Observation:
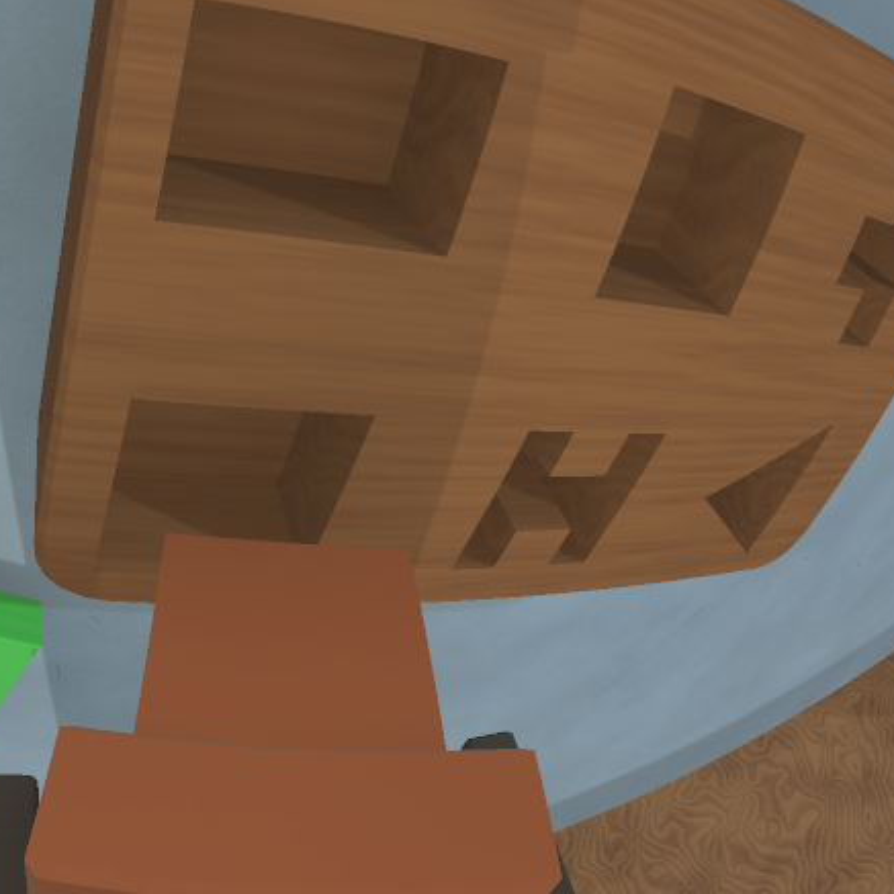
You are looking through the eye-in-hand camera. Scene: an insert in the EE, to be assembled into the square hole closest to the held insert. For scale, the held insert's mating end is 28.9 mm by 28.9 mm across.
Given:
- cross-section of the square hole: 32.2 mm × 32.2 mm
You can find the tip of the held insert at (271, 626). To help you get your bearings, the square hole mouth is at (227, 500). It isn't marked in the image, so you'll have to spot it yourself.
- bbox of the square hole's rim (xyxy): [92, 398, 374, 577]
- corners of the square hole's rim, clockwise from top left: (131, 398), (374, 415), (302, 577), (92, 570)
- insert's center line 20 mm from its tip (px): (269, 755)
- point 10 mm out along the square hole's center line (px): (239, 555)
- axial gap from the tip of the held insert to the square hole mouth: 17.3 mm
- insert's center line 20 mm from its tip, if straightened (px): (300, 764)
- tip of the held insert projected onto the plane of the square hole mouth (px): (248, 528)
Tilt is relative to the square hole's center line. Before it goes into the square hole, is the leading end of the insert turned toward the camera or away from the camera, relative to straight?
away
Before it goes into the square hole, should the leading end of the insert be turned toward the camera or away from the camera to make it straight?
toward
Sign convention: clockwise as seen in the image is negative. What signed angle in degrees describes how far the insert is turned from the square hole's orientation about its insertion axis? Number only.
8
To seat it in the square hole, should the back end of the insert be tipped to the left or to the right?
right
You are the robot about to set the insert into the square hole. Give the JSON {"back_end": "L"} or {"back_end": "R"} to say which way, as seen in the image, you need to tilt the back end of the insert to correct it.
{"back_end": "R"}
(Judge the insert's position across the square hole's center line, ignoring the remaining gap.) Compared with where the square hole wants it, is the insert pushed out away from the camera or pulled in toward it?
Pushed out
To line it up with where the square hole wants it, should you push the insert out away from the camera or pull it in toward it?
Pull in
